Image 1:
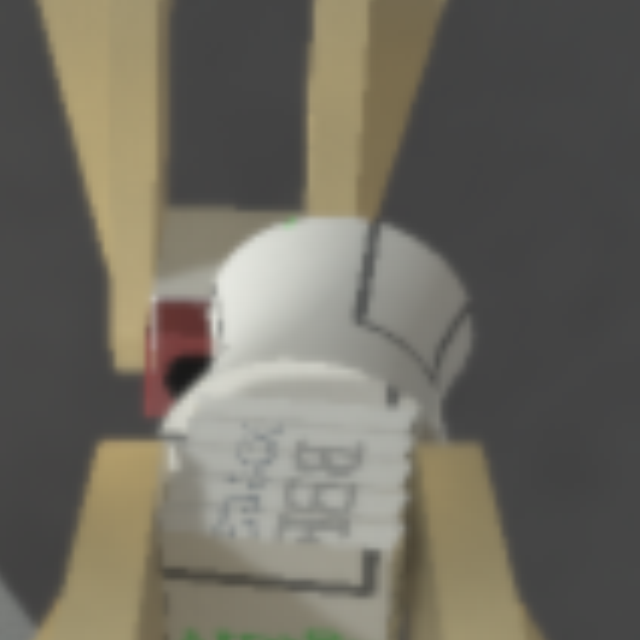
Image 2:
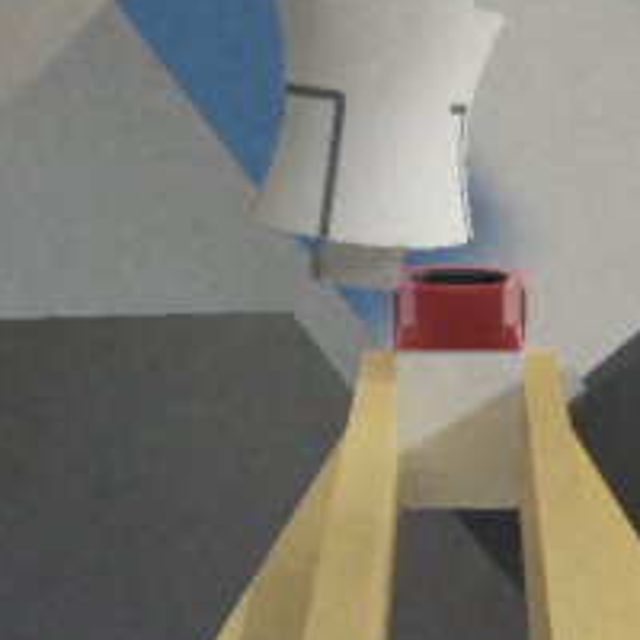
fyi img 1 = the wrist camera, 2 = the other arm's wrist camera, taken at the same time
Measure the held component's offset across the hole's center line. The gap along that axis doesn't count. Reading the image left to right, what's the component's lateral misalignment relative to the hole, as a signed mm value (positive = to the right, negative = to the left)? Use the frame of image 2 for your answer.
-10.3 mm
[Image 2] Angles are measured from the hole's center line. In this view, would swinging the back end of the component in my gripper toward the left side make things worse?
No
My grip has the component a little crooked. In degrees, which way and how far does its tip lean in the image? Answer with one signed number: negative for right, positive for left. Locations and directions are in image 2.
8°
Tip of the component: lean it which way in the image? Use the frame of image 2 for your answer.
Right
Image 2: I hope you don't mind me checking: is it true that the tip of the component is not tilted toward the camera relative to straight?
No
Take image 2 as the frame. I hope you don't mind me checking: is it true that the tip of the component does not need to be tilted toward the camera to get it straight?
Yes
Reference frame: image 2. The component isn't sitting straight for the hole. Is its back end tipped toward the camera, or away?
Away
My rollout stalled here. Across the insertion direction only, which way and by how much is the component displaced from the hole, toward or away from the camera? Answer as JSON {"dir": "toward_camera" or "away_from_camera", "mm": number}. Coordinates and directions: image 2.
{"dir": "toward_camera", "mm": 10.0}
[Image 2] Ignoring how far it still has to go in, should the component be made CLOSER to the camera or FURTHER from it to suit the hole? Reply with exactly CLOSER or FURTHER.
FURTHER
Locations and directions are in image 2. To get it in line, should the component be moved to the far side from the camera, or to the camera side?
To the far side from the camera, 10.0 mm.
